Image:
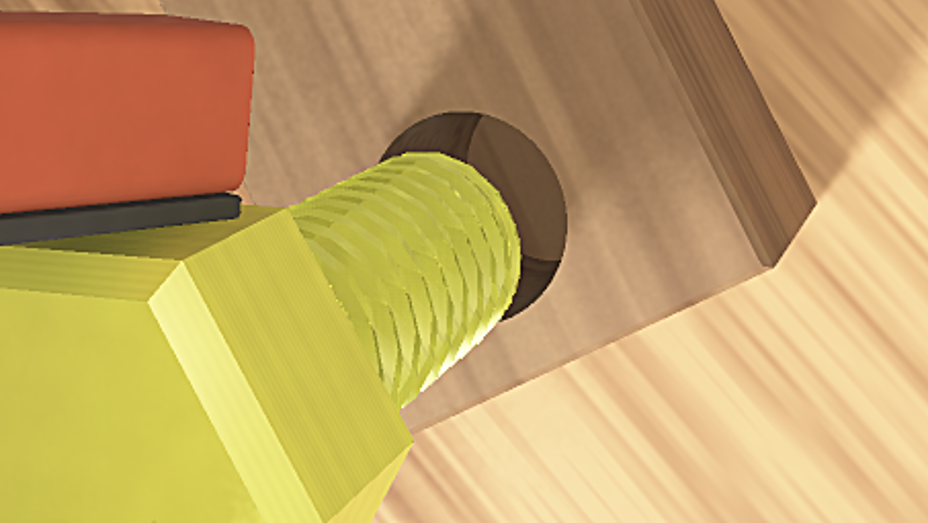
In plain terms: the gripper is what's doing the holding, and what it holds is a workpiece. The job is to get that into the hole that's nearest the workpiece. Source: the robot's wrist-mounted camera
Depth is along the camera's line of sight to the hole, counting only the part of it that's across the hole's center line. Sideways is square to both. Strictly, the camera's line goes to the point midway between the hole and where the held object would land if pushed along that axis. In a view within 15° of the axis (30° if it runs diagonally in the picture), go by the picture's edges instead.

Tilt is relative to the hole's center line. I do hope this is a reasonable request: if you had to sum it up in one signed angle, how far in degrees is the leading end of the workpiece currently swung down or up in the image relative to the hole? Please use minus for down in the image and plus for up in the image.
+2°
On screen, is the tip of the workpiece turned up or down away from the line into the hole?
up
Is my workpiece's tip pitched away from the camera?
No.
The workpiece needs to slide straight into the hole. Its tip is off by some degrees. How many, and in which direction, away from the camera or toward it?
5 degrees, toward the camera.
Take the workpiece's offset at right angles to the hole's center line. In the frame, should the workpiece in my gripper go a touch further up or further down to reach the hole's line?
up
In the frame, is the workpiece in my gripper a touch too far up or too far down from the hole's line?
down
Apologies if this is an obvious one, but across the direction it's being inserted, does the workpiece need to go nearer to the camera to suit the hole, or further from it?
nearer
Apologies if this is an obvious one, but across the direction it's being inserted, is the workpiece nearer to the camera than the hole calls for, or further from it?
further
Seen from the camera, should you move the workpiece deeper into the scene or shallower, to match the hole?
Shallower
